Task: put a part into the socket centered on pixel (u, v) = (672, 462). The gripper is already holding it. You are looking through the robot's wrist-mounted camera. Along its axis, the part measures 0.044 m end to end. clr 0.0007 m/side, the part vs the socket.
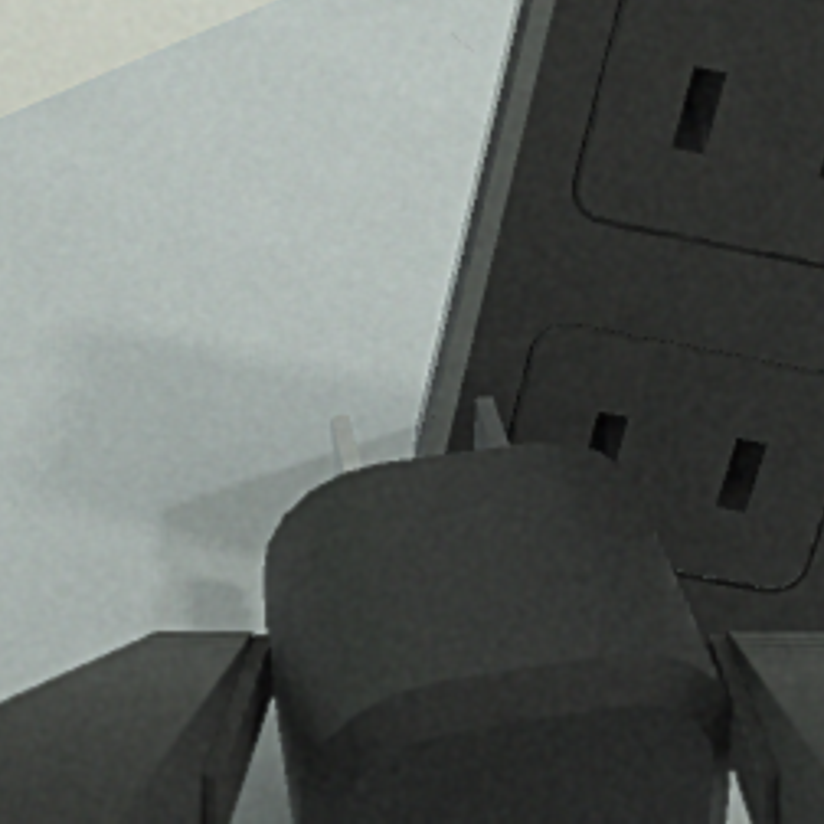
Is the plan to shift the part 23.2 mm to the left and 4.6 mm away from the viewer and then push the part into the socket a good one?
No. That move goes the wrong way. Swing the part's tail end 14 degrees to the left and 4 degrees toward the viewer, pivoting on its tip. Twist it 12 degrees clockwise, as seen from its tail end. Shift the part 23.2 mm to the right and 4.6 mm away from the viewer. Then push it straight in.
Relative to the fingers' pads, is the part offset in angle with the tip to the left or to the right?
left
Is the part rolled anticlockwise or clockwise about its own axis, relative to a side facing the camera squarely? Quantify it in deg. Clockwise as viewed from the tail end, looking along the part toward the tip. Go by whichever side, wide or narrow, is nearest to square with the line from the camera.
12 degrees clockwise
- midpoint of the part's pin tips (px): x=411, y=432
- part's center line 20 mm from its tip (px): x=457, y=589
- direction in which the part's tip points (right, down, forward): [-0.21, -0.44, 0.87]
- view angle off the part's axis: 39 degrees
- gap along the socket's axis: 1.9 mm
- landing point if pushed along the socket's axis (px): x=413, y=420
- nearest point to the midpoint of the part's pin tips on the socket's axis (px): x=674, y=475
